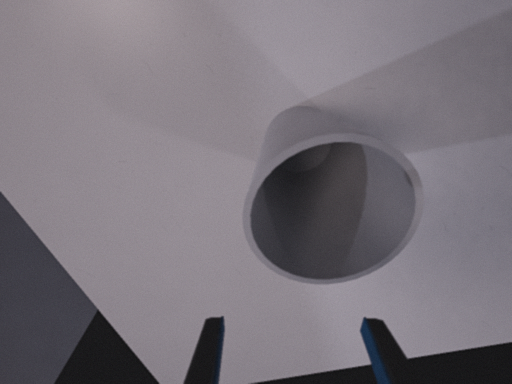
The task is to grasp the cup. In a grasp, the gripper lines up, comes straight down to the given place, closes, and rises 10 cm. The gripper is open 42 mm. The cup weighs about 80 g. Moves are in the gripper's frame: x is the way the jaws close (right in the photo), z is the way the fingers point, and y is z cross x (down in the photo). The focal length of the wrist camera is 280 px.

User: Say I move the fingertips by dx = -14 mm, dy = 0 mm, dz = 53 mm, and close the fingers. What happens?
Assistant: It's held firmly, and lifts cleanly.

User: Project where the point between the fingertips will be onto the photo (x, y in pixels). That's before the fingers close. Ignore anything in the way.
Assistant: (250, 224)

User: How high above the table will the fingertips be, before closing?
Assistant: 106 mm

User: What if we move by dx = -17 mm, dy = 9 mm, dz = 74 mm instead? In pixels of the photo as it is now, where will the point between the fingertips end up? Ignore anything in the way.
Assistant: (245, 215)

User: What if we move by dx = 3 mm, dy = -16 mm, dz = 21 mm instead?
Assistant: (298, 239)

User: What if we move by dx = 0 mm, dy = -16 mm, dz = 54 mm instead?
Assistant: (282, 192)
